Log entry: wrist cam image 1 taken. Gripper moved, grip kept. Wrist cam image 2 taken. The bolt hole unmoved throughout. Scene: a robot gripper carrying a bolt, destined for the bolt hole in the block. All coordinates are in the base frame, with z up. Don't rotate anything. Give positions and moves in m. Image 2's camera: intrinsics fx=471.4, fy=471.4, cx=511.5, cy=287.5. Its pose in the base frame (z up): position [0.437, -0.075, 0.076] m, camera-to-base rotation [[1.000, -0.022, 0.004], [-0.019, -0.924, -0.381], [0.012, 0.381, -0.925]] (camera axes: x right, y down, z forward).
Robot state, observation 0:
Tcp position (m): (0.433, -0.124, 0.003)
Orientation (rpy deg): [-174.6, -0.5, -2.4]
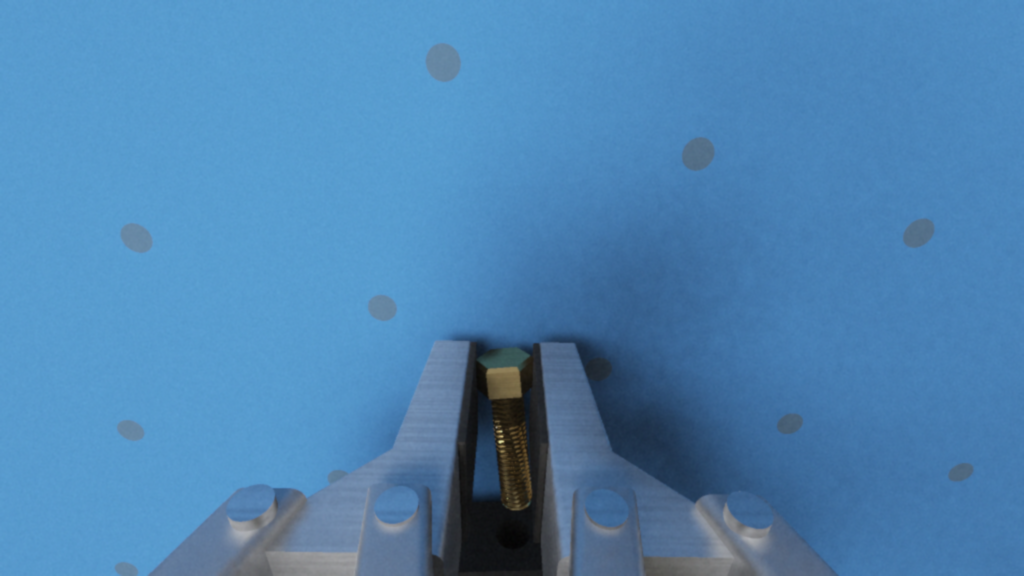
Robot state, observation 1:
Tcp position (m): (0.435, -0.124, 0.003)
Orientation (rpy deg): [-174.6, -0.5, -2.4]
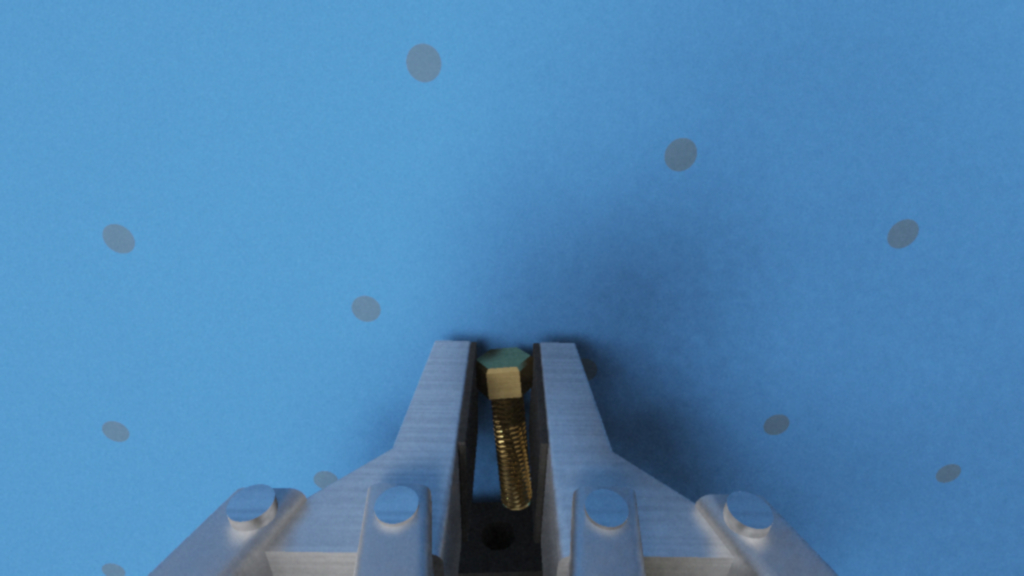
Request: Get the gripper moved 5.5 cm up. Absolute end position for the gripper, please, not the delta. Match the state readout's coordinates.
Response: (0.435, -0.124, 0.058)
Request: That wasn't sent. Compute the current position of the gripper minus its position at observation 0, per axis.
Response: (0.002, 0.000, 0.000)
